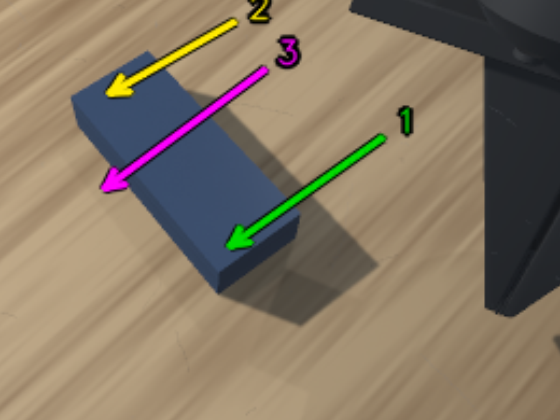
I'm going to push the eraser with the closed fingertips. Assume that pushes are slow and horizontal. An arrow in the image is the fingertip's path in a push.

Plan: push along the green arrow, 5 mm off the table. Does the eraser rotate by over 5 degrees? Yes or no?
Yes
